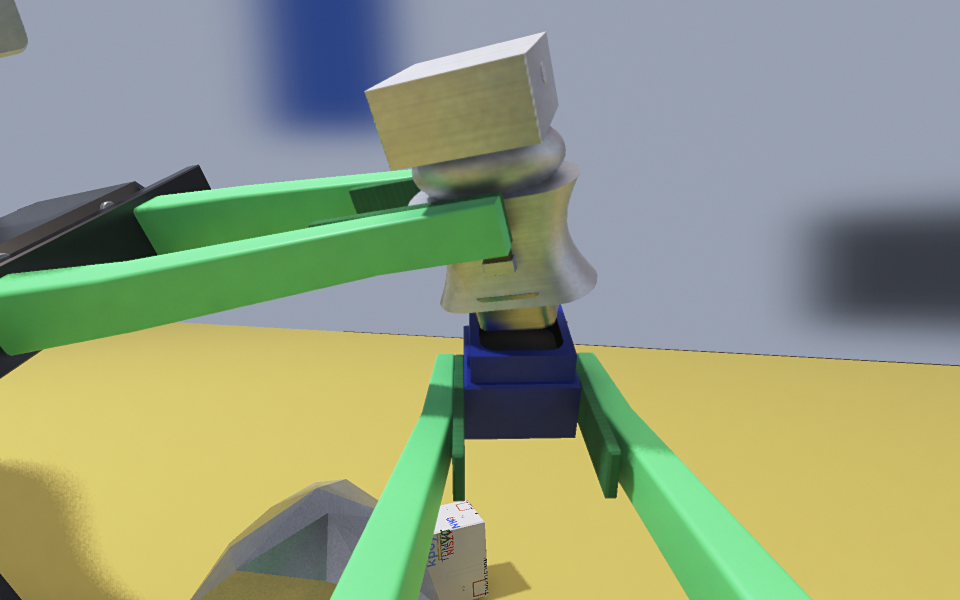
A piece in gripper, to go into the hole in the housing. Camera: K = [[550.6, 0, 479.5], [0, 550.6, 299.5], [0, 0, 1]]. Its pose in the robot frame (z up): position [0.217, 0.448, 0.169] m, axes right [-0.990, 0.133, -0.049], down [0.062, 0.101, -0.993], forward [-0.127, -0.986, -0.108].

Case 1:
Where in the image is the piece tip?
(522, 310)
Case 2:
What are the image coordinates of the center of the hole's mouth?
(519, 327)
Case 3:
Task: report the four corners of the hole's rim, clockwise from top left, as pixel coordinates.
(477, 307), (553, 306), (566, 350), (480, 351)
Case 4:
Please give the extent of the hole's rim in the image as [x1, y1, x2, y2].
[477, 306, 566, 351]
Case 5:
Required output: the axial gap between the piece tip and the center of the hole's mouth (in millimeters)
5.1
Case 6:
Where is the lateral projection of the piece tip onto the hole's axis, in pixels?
(520, 309)
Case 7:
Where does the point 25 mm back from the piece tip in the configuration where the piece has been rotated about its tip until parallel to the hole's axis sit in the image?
(527, 209)
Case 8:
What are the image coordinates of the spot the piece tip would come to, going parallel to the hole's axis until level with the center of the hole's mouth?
(521, 328)
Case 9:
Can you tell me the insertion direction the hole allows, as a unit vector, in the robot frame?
[0.00, -0.40, -0.92]
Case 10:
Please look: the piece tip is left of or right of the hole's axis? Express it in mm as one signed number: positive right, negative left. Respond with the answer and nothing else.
0.5
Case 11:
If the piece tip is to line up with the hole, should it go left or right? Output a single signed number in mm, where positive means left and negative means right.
0.5
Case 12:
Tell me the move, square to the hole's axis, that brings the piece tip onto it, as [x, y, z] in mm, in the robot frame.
[0.4, -0.5, 0.2]
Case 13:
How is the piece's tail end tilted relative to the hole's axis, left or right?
left
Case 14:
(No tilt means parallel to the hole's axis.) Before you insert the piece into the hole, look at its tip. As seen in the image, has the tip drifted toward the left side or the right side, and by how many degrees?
The right side, 14 degrees
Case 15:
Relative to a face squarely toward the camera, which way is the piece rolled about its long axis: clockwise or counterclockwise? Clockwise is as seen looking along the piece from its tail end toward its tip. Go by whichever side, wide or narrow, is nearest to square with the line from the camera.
clockwise
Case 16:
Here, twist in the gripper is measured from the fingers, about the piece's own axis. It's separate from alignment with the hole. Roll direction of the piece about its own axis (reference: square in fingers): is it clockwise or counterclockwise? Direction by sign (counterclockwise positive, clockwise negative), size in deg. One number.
0
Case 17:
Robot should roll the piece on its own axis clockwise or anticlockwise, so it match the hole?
anticlockwise
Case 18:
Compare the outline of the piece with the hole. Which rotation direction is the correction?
Counterclockwise
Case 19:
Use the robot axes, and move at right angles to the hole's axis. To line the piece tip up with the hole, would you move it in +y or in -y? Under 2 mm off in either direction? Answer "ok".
ok
